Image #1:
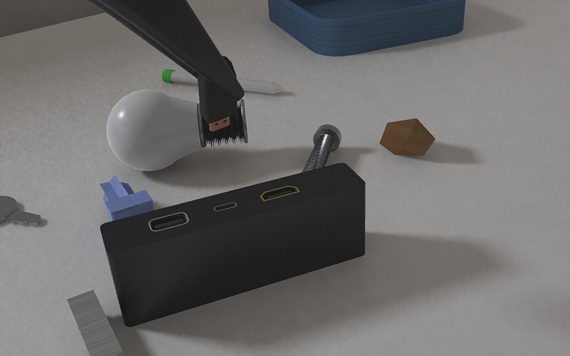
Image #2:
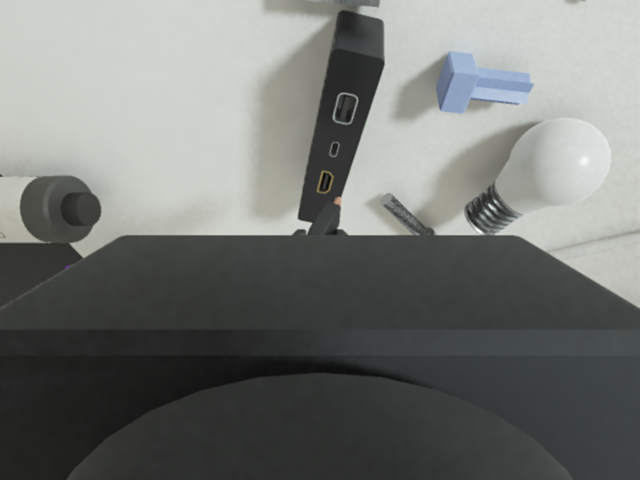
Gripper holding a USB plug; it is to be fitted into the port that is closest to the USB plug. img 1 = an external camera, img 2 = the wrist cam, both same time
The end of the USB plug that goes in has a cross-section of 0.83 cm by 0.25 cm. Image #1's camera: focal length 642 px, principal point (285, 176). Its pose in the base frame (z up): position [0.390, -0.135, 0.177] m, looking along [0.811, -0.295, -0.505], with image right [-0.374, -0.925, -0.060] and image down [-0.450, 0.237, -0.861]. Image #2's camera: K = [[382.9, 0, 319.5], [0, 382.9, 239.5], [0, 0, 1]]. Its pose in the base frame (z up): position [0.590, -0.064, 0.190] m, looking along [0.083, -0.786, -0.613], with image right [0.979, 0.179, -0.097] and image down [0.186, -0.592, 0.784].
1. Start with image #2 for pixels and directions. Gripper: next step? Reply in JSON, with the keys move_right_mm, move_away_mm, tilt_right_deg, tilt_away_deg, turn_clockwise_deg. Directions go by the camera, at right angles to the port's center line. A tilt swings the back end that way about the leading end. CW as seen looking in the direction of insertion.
{"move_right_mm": -4.7, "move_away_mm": -3.7, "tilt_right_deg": 18, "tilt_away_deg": 4, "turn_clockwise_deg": 10}

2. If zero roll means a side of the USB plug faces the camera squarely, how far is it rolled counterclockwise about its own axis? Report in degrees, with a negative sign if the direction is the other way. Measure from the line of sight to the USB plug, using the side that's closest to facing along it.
19.3
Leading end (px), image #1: (219, 127)
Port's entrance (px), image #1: (225, 206)
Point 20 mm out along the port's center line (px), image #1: (219, 163)
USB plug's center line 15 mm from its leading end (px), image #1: (218, 97)
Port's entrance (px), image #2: (334, 149)
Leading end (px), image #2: (338, 203)
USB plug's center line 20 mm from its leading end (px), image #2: (321, 232)
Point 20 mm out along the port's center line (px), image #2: (331, 176)
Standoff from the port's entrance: 33.0 mm
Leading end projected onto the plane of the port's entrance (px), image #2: (343, 156)
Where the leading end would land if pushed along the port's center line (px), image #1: (228, 198)

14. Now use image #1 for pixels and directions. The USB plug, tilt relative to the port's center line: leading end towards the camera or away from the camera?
Away

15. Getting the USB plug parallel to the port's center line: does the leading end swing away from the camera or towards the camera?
Towards
